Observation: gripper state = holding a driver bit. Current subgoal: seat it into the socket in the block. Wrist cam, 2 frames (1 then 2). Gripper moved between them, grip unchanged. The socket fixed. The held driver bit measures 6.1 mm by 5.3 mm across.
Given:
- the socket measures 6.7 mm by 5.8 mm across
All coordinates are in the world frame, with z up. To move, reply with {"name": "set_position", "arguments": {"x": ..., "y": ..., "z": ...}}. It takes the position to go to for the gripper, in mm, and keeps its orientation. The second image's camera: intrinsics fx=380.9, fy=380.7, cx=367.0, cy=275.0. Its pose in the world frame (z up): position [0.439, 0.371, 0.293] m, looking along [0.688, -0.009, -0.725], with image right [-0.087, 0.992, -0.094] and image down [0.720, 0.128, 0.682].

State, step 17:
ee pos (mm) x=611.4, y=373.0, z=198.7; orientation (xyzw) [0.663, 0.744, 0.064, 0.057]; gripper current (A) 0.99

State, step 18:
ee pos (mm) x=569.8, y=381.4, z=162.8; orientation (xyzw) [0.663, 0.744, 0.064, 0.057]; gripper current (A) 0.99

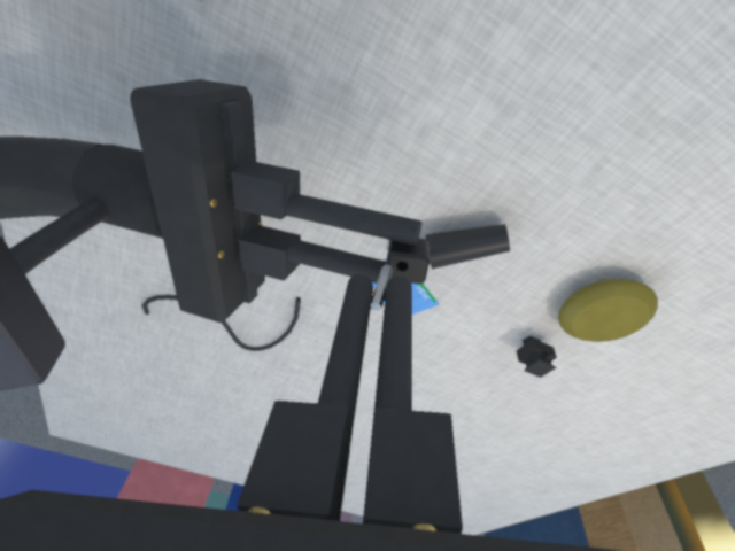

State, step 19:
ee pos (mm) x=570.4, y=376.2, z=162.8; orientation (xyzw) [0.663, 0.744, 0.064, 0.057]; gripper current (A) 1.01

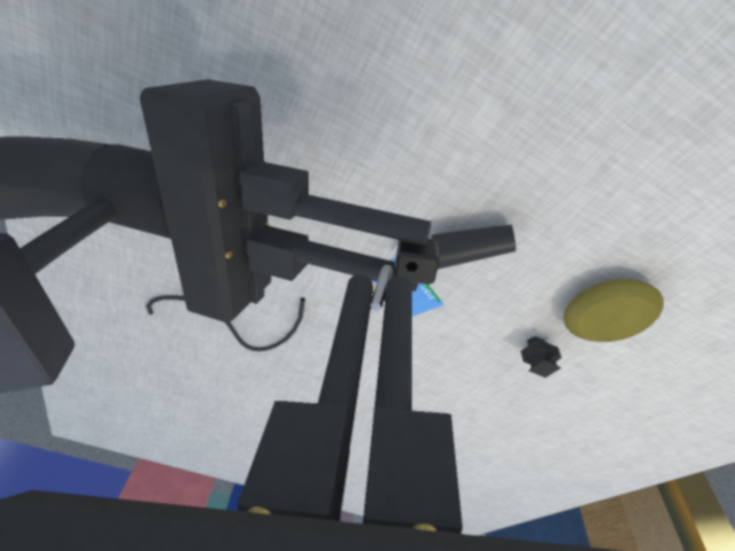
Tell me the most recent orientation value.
[0.663, 0.744, 0.064, 0.057]
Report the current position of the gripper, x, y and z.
x=570.4, y=376.2, z=162.8
